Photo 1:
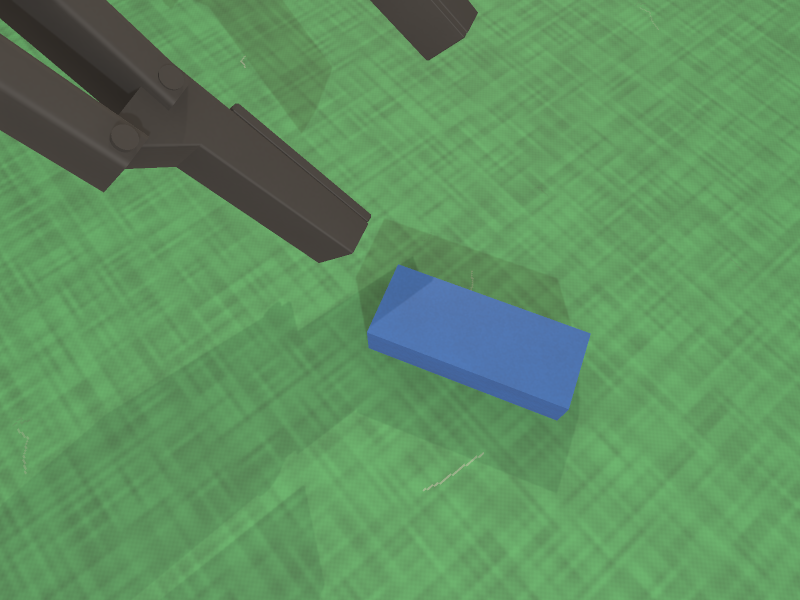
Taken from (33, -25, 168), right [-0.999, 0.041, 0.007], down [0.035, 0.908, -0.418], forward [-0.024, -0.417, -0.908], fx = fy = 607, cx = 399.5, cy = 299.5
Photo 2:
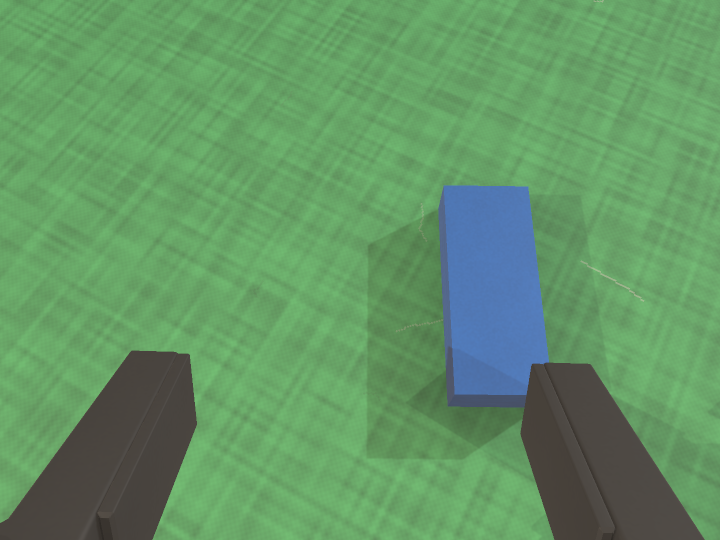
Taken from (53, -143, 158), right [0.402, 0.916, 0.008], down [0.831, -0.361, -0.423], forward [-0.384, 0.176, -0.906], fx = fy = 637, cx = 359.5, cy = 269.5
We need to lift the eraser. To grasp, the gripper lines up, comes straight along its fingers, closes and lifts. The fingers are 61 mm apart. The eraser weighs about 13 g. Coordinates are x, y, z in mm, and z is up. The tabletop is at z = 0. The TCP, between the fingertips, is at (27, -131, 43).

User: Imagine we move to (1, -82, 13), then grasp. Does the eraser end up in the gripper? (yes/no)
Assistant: yes

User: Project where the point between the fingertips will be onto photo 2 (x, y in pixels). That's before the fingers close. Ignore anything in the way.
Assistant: (493, 254)

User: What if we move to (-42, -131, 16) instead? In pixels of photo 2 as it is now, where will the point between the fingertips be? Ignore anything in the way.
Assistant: (254, 183)
